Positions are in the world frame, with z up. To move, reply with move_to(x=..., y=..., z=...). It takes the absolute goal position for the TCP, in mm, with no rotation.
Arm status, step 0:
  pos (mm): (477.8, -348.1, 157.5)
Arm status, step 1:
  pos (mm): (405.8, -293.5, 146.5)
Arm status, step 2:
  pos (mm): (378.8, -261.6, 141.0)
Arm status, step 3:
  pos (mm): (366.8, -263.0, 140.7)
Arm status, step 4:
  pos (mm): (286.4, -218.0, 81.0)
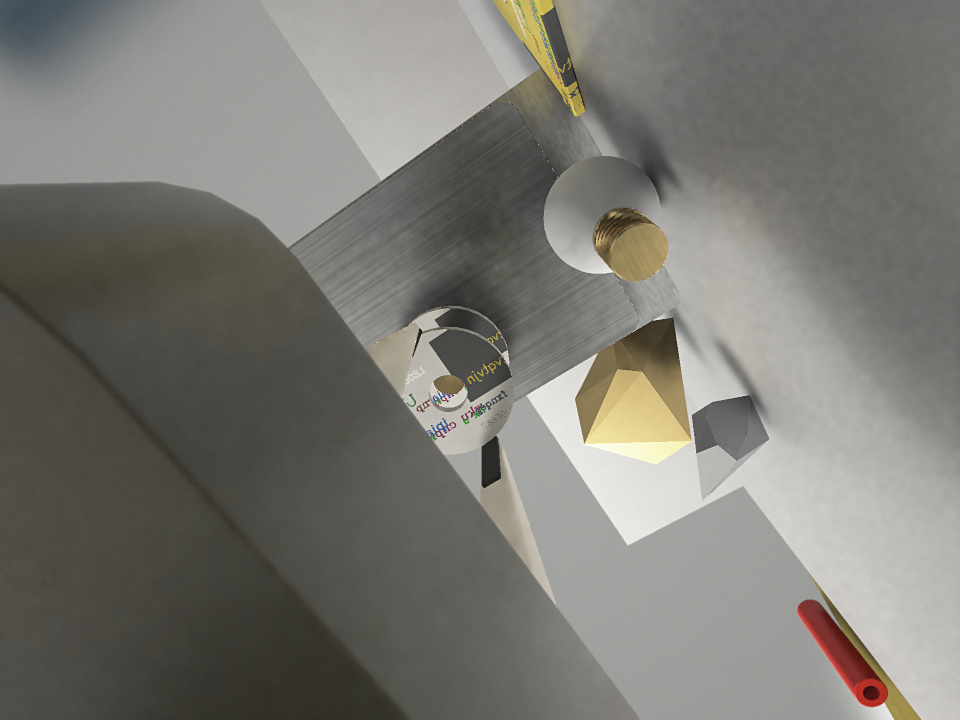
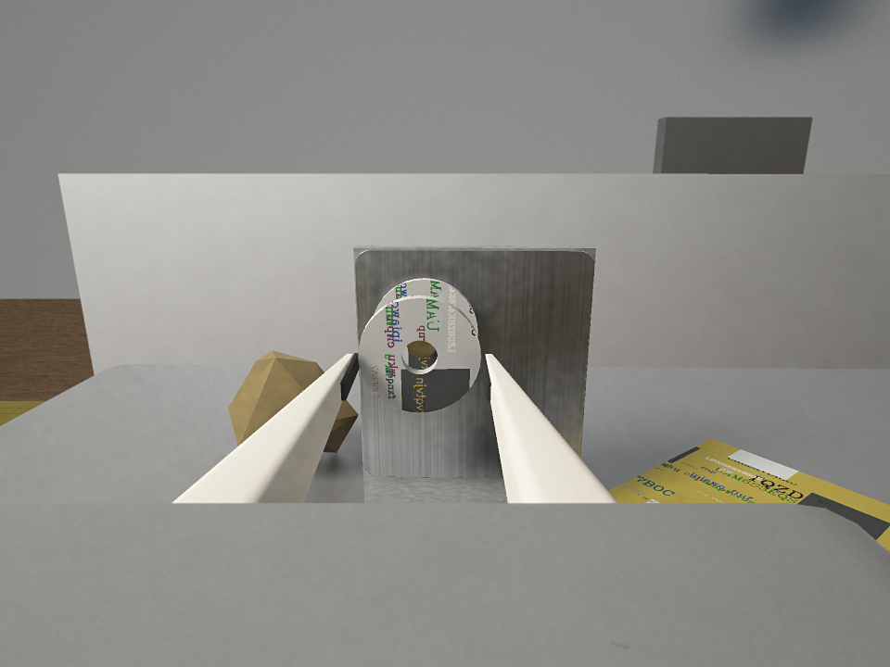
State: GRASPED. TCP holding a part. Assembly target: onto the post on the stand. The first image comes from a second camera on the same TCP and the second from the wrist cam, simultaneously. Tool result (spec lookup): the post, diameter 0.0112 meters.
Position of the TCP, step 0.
(477.8, -348.1, 157.5)
